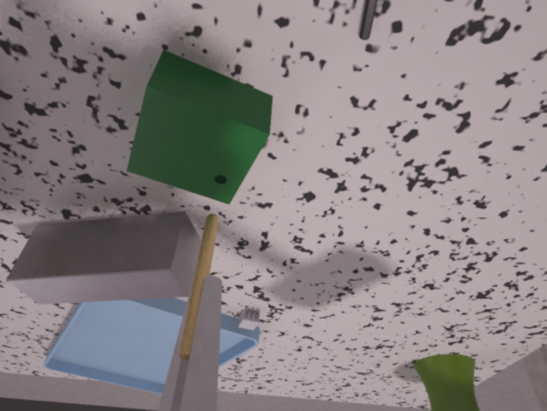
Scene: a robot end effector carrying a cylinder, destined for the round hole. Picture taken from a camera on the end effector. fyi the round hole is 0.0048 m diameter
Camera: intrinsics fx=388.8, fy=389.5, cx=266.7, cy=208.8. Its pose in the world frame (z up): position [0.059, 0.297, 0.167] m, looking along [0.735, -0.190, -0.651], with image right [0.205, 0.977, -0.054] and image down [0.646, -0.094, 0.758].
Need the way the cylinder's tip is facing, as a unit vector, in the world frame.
[-0.01, 0.00, -1.00]
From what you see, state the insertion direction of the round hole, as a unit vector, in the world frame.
[0.00, 0.00, -1.00]
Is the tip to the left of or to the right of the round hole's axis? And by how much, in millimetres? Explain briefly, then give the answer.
Tip at x=213, y=215, round hole at x=220, y=179
Gap along the axis ≈ 17.5 mm
Pushed straight in, it lands at x=220, y=178
Its miss has a component of 0.6 px left
Scale that way ≈ 2.73 px/mm
Offset = 0.6 / 2.73 = 0.2 mm
=> 0.2 mm left
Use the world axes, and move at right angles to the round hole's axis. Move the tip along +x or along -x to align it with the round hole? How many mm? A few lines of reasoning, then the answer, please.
Move right ≈ 0.2 mm, along [0.41, 0.91, 0.00]
Move to the far side ≈ 0.5 mm, along [0.91, -0.41, 0.00]
x: 0.2 × 0.41 + 0.5 × 0.91 = 0.5 mm
=> 0.5 mm +x
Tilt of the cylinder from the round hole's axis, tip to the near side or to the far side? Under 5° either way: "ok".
ok
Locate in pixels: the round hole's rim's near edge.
x=221, y=175
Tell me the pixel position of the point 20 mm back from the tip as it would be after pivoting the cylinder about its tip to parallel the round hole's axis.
x=203, y=265
